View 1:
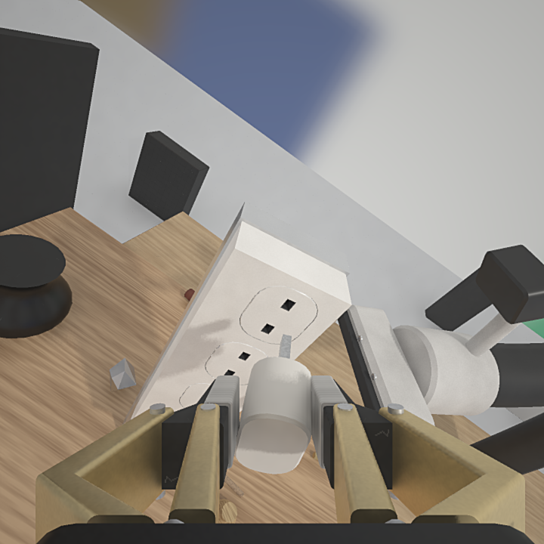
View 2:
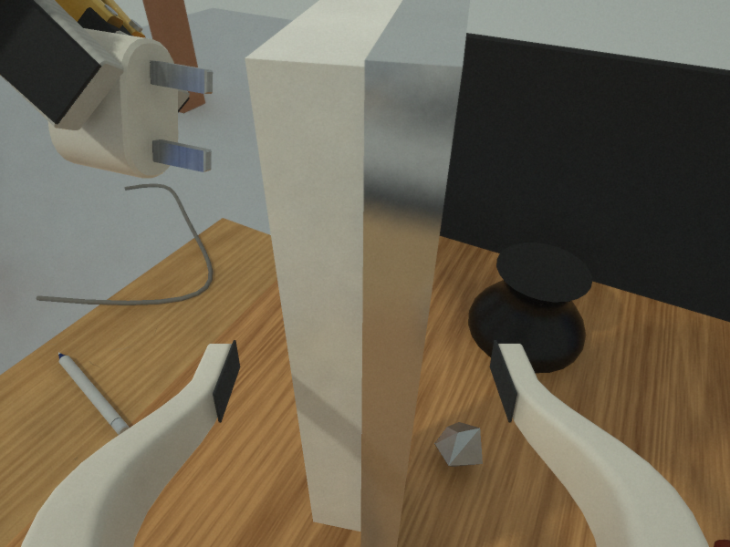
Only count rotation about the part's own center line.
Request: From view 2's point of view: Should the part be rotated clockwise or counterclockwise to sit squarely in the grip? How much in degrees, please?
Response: Clockwise, 10.9°
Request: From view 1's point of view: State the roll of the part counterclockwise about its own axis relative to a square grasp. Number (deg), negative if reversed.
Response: -10.9
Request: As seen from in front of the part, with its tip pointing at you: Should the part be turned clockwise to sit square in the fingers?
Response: Yes
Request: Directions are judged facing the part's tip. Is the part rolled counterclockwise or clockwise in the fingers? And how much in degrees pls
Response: Counterclockwise, 10.9°
